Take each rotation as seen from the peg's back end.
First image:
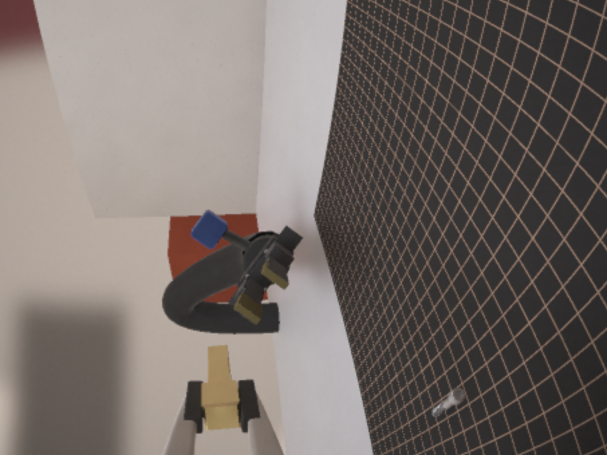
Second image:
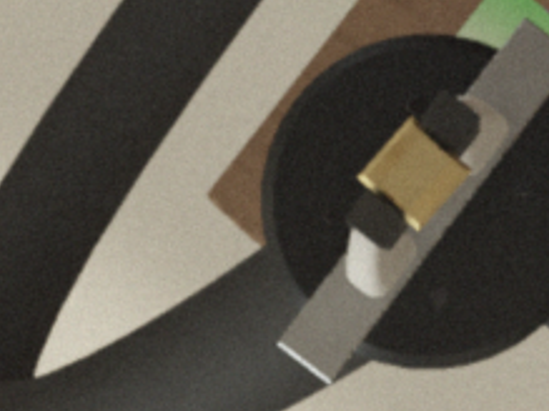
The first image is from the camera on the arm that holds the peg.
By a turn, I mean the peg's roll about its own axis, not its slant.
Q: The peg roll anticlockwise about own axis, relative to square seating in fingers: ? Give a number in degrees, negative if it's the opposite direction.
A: 4
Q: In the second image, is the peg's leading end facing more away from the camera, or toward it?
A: toward
